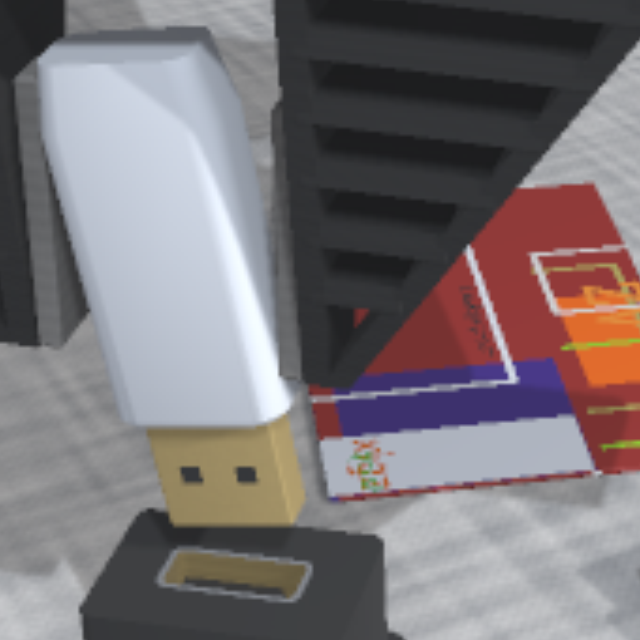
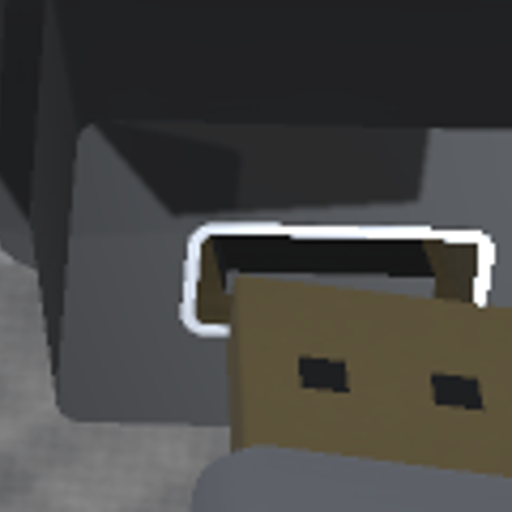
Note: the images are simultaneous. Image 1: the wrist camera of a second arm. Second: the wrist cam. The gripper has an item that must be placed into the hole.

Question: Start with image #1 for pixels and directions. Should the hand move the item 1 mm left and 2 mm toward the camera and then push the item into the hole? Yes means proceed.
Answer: No. Swing the item's back end 8° right and 2° toward the camera, pivoting on its tip. Then make that move, and guide it straight in.
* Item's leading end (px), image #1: [239, 512]
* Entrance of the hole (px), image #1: [235, 574]
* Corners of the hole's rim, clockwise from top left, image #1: [179, 550], [308, 565], [293, 599], [160, 582]
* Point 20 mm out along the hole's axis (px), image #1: [220, 392]
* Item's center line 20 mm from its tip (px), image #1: [192, 325]
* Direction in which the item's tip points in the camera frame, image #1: [0.12, 0.85, 0.50]
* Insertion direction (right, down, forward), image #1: [-0.02, 0.85, 0.52]
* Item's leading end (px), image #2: [370, 329]
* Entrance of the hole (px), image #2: [335, 282]
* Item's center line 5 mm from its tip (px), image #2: [381, 413]
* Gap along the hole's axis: 6 mm
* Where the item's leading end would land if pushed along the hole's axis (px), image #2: [342, 244]
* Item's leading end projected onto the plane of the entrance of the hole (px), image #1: [243, 560]
